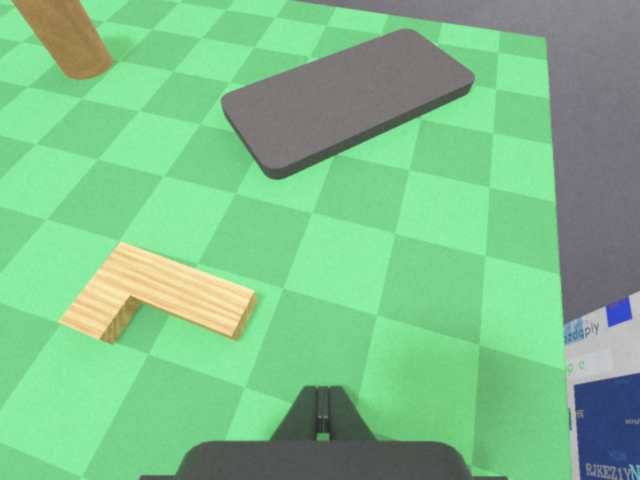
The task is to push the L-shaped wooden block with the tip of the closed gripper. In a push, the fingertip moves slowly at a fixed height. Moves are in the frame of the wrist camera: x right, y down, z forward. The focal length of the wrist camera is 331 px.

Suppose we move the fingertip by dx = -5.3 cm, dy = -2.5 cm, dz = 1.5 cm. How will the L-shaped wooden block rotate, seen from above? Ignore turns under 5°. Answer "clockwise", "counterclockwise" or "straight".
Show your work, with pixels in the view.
The push goes from (322, 393) to (207, 321).
In the view, it goes mostly left.
The center of mass is at (160, 294).
The push's line passes through the center of mass.
Pushing left, through the center of mass, slides it with almost no turn.
Answer: straight
